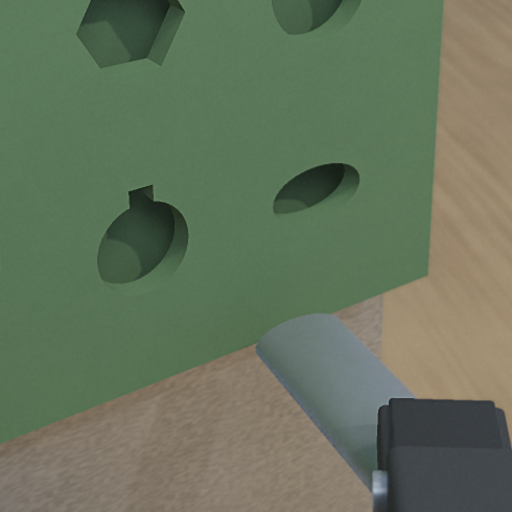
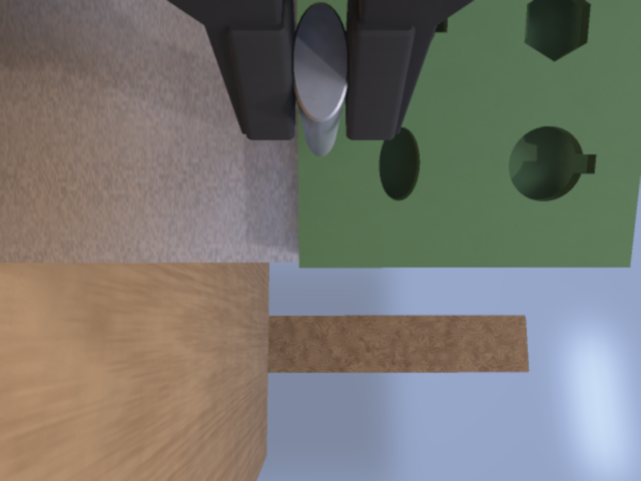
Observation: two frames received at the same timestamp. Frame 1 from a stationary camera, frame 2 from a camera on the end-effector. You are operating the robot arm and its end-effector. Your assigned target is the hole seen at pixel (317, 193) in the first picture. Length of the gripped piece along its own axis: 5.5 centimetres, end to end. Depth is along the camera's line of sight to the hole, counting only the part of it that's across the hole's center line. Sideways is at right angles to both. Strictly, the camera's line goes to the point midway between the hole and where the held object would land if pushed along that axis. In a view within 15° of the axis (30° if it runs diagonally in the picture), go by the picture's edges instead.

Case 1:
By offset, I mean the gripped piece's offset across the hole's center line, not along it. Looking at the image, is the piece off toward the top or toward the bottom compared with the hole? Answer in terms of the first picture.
It's off toward the bottom of the image.
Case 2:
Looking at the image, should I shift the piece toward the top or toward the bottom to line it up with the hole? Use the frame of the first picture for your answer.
Shift it toward the top of the image.
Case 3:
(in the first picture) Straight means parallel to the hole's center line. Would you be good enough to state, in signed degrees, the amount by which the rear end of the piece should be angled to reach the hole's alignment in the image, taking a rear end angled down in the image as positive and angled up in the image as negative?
-6°
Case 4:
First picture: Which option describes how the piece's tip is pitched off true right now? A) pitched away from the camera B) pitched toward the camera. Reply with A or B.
A
